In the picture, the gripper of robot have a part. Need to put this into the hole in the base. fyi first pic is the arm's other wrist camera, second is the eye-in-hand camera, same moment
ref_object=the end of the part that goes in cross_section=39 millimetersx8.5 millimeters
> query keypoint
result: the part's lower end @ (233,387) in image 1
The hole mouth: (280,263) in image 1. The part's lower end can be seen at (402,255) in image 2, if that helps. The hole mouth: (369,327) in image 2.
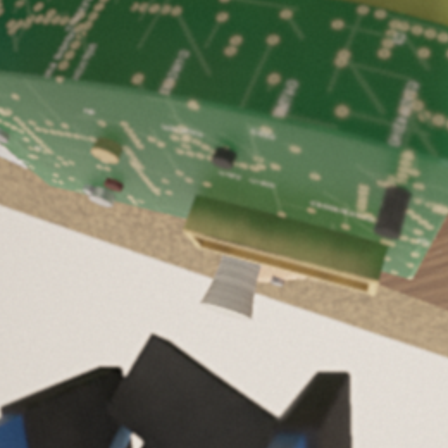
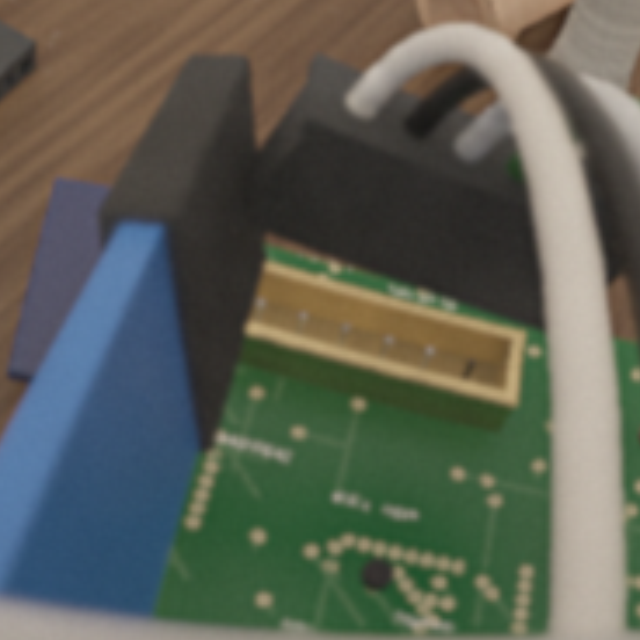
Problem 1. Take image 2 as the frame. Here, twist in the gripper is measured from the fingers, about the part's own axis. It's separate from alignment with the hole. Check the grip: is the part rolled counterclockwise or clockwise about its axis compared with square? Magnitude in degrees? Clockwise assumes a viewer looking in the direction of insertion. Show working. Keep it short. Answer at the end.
Across its leading end, its midline runs from (242,193) to (547,306)
Square in the fingers, that would run from (241,194) to (546,305)
So it's rolled about 0°
Final answer: 0 degrees
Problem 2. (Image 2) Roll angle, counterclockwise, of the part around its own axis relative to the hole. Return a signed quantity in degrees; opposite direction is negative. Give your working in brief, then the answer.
Across its leading end, its midline runs from (242,193) to (547,306)
Matched to the hole, that would run from (247,174) to (546,325)
So it's rolled about 8° counterclockwise
Final answer: 8
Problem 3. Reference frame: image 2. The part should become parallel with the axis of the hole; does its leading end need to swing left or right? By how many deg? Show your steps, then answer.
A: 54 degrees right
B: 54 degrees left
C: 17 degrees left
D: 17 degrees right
Leading end at (402,255)
10 mm back along its center line: (448,207)
If it were straight, that would be at (422,199)
The difference has a component of 27.9 px right
At about 9.52 px/mm, that's 27.9 / 9.52 = 2.9 mm
Its back end leans asin(2.9 / 10) = 17° that way, so its leading end points left
Final answer: D
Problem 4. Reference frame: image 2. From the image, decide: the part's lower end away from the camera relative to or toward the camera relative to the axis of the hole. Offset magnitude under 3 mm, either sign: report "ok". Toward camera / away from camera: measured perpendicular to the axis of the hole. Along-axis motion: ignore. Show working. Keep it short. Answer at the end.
Image 2: leading end at (402,255), hole at (369,327)
Image 1: leading end at (233,387), hole at (280,263)
Let g be the gap along the axis, d the offset away from image 2's camera, and s the offset to the right in image 2
s ≈ 0.9 mm
In image 2 it looks 8.9 mm out along the axis: 0.57 g + 0.82 d = 8.9
In image 1 it looks 25.3 mm out along the axis: 0.97 g + 0.22 d + 0.02 s = 25.3
Solving: g = 28.0 mm, d = -8.6 mm
Final answer: toward
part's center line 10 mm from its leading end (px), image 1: (206,430)
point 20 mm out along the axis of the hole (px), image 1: (252,353)
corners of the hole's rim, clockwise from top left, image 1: (191,235), (370,283), (367,292), (201,247)
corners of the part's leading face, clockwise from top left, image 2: (247,163), (545,277), (548,336), (236,224)
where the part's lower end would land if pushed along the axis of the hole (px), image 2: (358,378)
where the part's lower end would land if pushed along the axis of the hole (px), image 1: (274,252)
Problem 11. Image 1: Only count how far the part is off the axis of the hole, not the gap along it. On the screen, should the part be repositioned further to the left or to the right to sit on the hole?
It should be repositioned further to the right.
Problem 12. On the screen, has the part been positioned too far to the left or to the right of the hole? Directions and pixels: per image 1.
It has been positioned too far to the left.
